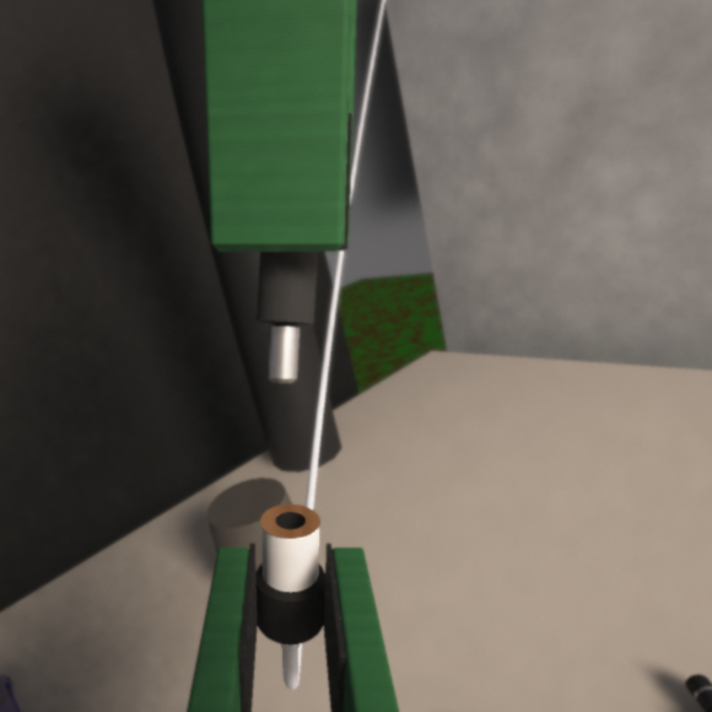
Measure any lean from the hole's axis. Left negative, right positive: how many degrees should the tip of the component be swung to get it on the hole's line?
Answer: 3°

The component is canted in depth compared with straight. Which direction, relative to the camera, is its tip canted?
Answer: Toward the camera

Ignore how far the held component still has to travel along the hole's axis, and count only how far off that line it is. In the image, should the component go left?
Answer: No

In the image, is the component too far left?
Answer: Yes

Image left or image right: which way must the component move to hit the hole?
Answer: Image right
